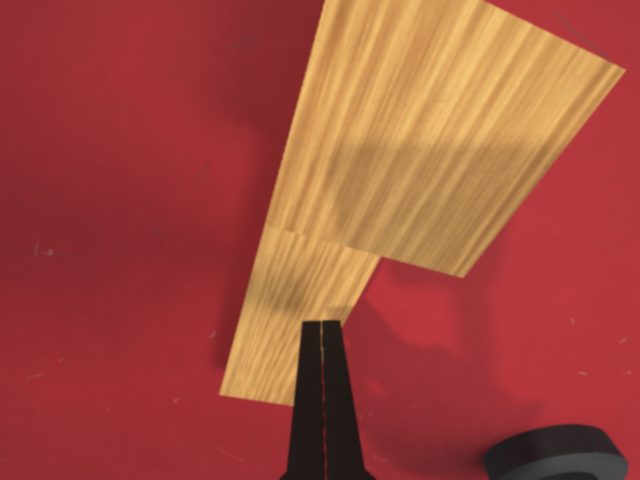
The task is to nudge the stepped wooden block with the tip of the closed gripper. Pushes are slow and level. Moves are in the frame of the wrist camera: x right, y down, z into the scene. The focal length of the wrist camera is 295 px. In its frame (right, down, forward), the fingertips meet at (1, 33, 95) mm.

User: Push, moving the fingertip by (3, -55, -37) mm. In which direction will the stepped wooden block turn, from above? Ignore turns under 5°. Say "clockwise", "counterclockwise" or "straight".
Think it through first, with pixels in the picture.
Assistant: The push goes from (321, 341) to (336, 128).
In the picture, it goes mostly up.
The center of mass is at (326, 240). Projected to the push's height, it's at (329, 276).
The push's line passes through the center of mass.
Pushing up, through the center of mass, slides it with almost no turn.
Answer: straight

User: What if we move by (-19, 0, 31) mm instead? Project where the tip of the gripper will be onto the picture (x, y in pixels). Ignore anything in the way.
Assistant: (276, 316)

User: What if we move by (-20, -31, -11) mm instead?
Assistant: (253, 247)
